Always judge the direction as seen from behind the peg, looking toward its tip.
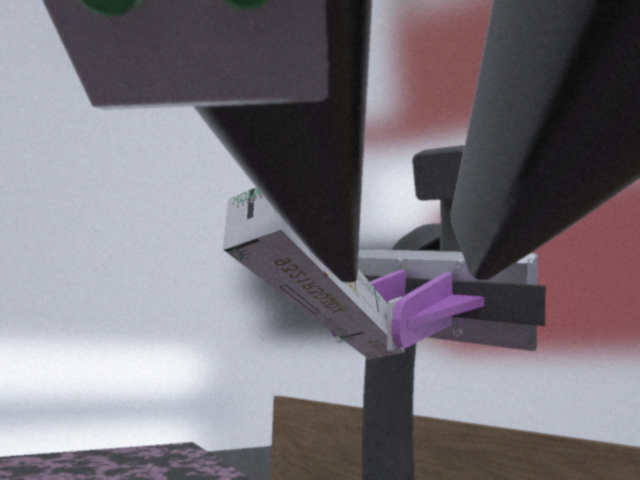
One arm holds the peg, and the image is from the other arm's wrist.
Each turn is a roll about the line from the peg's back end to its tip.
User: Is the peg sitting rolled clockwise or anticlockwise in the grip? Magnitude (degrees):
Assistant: 19.5° clockwise
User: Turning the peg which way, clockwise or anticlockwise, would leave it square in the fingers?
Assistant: Anticlockwise
